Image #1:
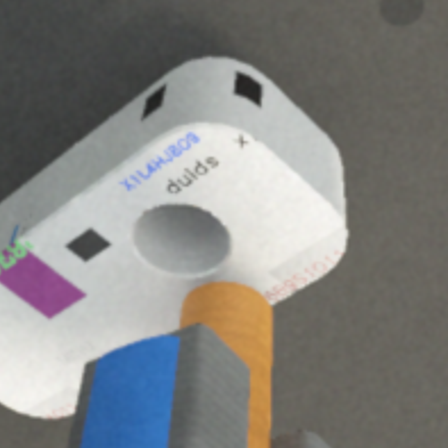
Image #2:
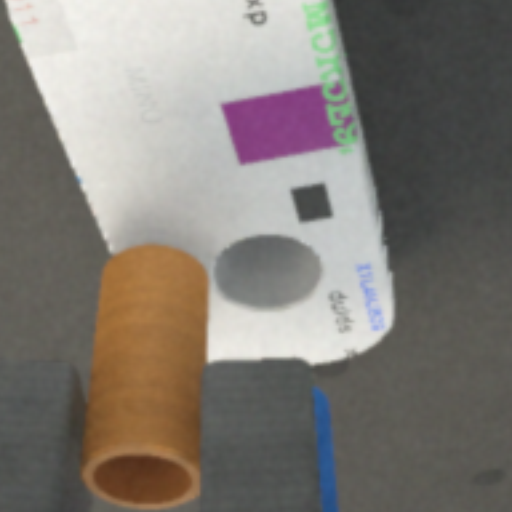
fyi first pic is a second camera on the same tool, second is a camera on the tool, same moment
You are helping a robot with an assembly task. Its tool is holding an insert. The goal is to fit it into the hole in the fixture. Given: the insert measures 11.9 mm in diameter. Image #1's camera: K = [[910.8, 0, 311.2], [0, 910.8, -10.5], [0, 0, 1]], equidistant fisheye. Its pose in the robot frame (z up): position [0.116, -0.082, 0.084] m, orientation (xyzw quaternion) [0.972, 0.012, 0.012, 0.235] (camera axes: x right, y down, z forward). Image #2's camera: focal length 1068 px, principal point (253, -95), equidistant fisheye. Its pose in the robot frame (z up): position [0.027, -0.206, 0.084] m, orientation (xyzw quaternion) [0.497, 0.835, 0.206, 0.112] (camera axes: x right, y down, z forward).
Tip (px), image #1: (226, 312)
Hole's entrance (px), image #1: (180, 242)
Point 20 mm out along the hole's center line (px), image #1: (164, 365)
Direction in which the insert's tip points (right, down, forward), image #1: [-0.02, -0.46, 0.89]
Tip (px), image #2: (155, 281)
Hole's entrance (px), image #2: (267, 274)
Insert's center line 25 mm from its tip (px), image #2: (143, 467)
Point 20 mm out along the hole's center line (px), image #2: (273, 417)
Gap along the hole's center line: 0.0015 m
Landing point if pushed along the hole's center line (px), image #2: (156, 271)
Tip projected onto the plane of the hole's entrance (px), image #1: (227, 304)

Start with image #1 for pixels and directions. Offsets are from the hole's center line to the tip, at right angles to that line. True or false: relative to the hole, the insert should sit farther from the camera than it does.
False

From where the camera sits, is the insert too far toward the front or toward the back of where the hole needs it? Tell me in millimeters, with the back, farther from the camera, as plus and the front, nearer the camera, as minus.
+10.5 mm

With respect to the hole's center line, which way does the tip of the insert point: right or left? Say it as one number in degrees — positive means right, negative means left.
0
